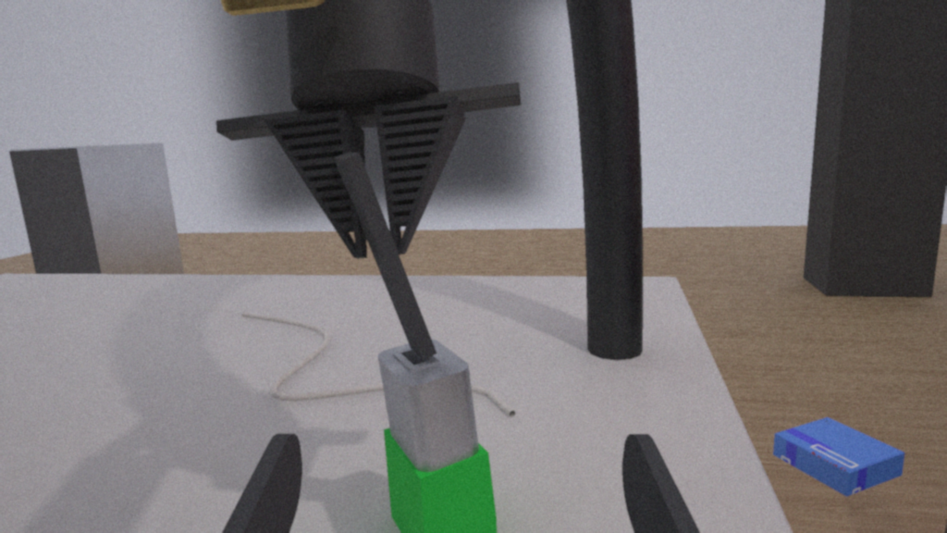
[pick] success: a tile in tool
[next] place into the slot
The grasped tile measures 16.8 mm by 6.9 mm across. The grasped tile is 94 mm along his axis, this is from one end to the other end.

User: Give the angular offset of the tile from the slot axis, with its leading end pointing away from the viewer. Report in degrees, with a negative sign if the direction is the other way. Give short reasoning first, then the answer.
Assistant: If it were straight, the tile would be seen about 68° from end-on
It's seen about 64° from end-on
Its rear end leans 68 - 64 = 4° toward the viewer, so its leading end points away from the viewer
So: +4
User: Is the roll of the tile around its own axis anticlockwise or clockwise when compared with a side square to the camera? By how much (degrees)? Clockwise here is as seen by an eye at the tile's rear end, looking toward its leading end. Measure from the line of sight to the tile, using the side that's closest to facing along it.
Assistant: Anticlockwise, 12°
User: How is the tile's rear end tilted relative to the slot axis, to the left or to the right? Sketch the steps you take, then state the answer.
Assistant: Leading end at (423, 351)
50 mm back along its center line: (384, 253)
If it were straight, that would be at (408, 245)
The difference has a component of 24.1 px to the left
At about 2.33 px/mm, that's 24.1 / 2.33 = 10.3 mm
Its rear end leans asin(10.3 / 50) = 12° that way, so its leading end points to the right
So: Left
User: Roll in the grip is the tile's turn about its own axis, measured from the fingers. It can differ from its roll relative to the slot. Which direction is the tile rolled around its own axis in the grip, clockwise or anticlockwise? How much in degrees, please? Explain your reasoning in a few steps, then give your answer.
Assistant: Across its leading end, its midline runs from (417, 354) to (430, 347)
Square in the fingers, that would run from (416, 353) to (430, 349)
So it's rolled about 30° anticlockwise
So: Anticlockwise, 30°
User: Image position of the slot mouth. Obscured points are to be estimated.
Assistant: (415, 356)
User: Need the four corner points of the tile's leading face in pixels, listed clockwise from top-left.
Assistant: (410, 348), (423, 342), (437, 353), (423, 360)
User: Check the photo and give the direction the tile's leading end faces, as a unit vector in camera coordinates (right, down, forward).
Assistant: [0.30, 0.89, 0.35]
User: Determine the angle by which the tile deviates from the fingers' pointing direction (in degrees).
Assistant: 28°
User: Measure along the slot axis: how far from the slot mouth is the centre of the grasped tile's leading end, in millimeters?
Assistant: 1.0 mm
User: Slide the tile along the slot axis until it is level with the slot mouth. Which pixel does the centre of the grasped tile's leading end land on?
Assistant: (423, 353)
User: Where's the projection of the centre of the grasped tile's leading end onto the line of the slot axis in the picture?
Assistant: (414, 354)
